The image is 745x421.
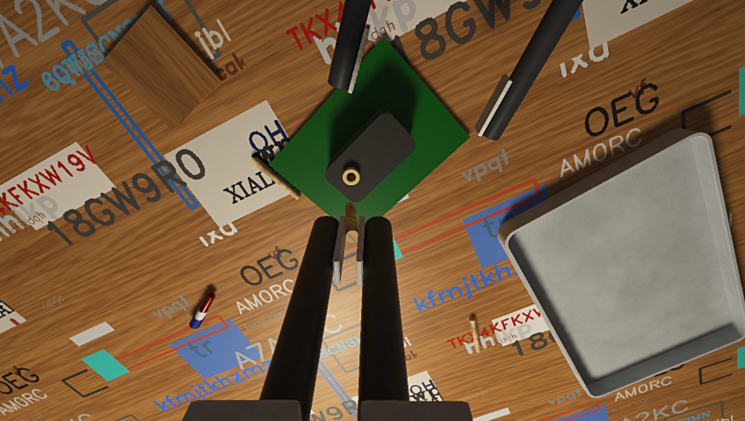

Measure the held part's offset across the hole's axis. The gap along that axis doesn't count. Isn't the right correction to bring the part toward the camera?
Yes
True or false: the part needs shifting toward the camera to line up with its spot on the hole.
True
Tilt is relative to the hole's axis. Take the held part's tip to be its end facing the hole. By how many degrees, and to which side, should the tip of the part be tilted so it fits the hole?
2° to the right
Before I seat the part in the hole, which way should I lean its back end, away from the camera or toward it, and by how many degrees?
Away from the camera, by 7 degrees.
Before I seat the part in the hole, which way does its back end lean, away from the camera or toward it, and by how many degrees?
Toward the camera, by 7 degrees.
